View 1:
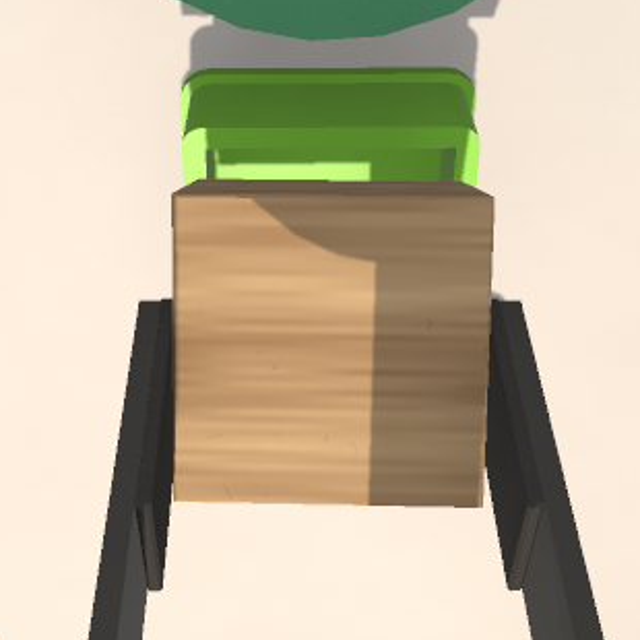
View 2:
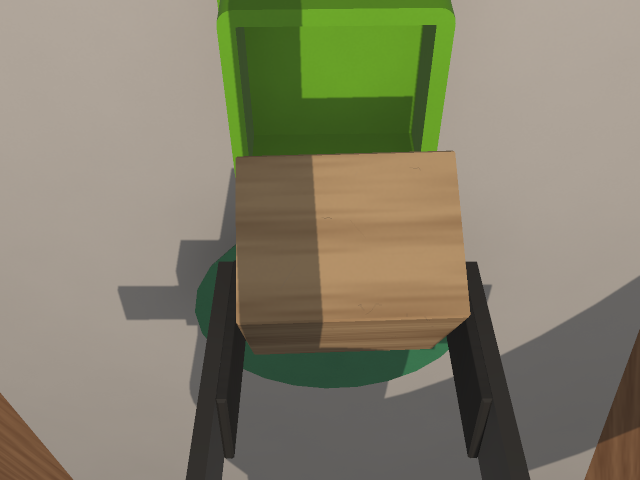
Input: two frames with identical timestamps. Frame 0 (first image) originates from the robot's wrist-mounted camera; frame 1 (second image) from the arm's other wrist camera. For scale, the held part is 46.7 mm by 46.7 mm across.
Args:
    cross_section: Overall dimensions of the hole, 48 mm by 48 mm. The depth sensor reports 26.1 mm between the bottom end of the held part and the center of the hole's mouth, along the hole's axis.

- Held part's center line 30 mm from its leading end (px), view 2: [346, 312]
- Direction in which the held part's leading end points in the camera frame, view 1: [0.03, -0.14, 0.99]
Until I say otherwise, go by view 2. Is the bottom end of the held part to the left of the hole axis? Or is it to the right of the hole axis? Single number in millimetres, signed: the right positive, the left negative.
0.6
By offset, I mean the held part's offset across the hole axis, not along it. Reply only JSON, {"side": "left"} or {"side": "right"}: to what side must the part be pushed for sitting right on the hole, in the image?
{"side": "left"}
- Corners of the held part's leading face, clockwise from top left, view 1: [199, 178], [462, 181], [454, 436], [199, 431]
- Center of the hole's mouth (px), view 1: [329, 253]
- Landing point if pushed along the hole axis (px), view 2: [338, 123]
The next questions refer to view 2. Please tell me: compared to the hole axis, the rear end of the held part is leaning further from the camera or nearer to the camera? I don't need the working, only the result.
Further
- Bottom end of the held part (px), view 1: [328, 309]
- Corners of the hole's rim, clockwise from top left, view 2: [235, 27], [436, 25], [417, 174], [250, 176]
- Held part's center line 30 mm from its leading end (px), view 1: [329, 345]
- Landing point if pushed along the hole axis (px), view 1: [325, 231]
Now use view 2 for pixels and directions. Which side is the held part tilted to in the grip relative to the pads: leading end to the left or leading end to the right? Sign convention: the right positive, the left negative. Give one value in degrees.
-2
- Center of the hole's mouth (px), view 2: [335, 107]
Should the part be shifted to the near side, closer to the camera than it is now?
Yes
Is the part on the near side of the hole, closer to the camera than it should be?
No
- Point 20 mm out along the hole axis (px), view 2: [337, 158]
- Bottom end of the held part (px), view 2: [341, 190]
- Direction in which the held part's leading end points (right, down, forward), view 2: [-0.03, -0.96, 0.28]
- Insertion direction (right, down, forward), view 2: [-0.01, -0.74, 0.68]
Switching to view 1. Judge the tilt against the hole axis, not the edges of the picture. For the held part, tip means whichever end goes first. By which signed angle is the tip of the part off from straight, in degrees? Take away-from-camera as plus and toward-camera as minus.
+26°
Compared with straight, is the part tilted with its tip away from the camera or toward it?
It's tilted with its tip away from the camera.
